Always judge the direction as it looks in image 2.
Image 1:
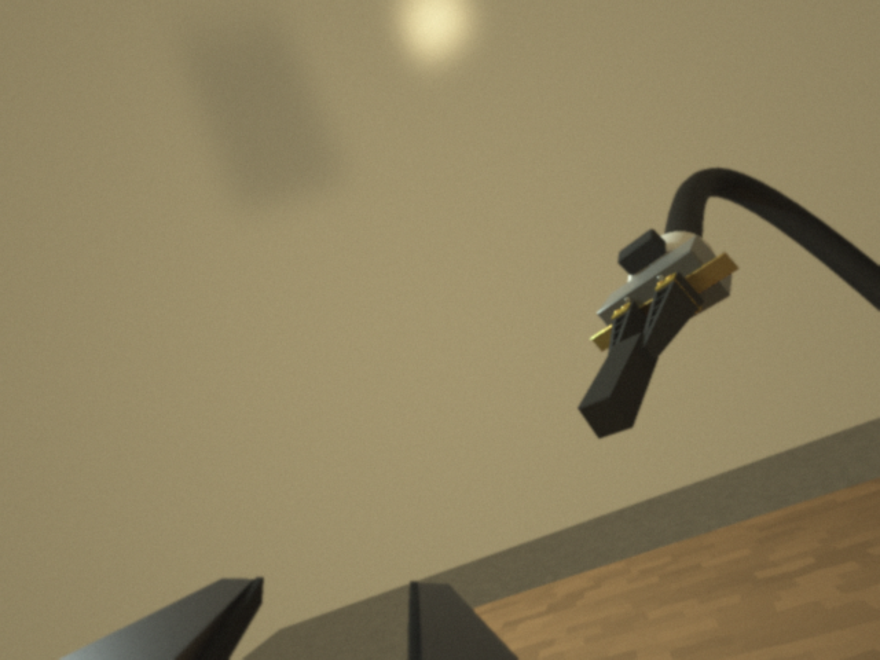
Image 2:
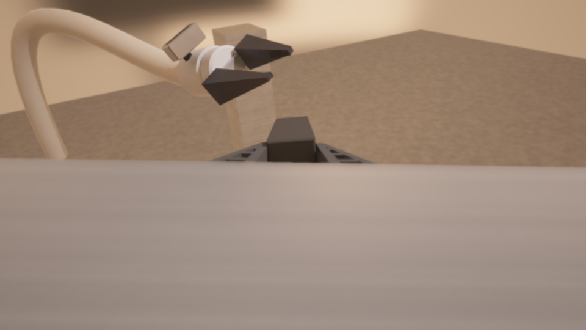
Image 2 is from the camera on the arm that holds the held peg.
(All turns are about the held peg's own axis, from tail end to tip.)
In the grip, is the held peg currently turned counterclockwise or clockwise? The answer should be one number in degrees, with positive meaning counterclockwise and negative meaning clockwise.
6

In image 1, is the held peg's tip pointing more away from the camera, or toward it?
Toward

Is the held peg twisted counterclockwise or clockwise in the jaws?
Counterclockwise
